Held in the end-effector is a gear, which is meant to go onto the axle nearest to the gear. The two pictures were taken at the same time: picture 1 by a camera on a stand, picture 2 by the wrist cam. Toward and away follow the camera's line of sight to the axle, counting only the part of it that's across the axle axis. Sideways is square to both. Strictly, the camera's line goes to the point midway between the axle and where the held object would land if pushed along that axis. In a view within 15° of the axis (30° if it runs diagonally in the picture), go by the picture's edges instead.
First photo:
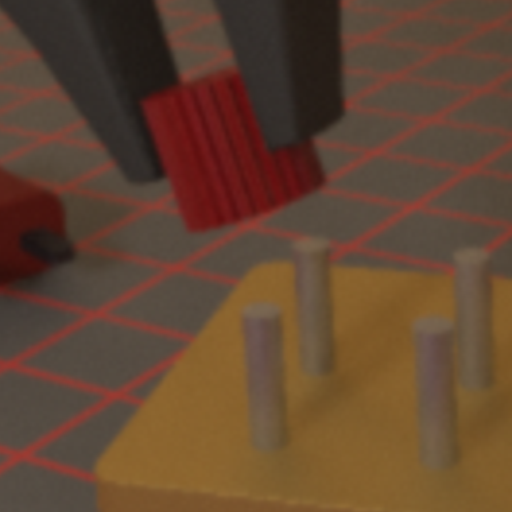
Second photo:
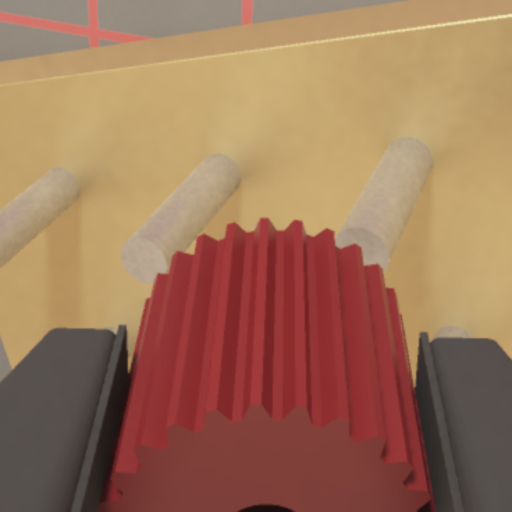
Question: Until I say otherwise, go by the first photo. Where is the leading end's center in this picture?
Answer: (257, 206)
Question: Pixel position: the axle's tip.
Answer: (261, 310)
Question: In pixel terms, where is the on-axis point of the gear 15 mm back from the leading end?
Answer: (228, 122)
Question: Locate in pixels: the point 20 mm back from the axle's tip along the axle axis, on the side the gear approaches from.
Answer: (254, 202)
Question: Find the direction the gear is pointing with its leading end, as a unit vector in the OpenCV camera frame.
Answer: [0.33, 0.94, -0.04]
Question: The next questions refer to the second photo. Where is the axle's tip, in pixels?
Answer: (360, 253)
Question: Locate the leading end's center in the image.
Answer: (272, 330)
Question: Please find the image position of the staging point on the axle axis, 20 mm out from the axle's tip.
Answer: (304, 362)
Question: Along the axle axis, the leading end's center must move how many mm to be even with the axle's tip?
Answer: 21.1 mm
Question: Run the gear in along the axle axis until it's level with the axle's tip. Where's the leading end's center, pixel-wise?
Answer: (337, 220)
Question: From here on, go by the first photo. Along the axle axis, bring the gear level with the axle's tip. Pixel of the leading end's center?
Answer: (264, 321)
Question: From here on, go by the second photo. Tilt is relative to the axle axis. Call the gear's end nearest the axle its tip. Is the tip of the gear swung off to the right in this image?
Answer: No.
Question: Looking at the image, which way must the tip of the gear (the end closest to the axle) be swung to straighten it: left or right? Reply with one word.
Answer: right
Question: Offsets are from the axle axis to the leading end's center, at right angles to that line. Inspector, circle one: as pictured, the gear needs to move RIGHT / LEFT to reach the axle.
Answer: Right
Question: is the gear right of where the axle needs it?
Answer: no
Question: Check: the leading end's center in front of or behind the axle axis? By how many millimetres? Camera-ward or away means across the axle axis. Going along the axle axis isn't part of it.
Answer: 2.2 mm in front
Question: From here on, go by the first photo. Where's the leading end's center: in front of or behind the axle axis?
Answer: In front
